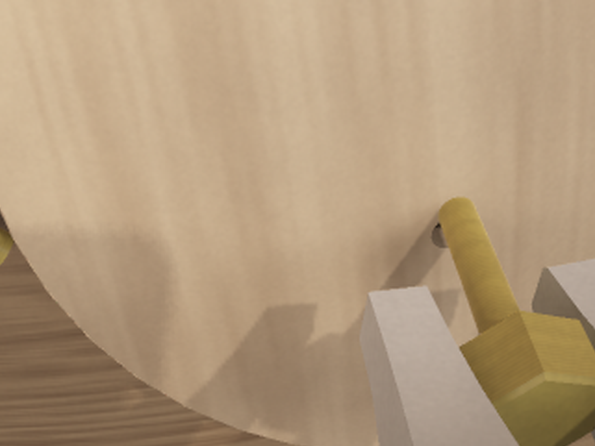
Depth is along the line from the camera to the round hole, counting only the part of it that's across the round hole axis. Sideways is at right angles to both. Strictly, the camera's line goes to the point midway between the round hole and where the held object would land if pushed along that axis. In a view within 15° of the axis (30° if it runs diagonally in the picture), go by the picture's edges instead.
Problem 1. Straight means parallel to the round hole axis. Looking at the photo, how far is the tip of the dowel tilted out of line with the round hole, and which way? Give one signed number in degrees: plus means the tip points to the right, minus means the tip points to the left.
5°
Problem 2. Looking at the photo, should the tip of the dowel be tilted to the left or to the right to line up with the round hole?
To the left.
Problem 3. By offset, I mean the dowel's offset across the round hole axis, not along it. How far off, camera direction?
2.7 mm too close to the camera.
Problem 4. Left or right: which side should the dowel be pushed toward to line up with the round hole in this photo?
left
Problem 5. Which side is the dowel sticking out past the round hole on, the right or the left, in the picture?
right
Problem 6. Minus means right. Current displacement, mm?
-1.6 mm
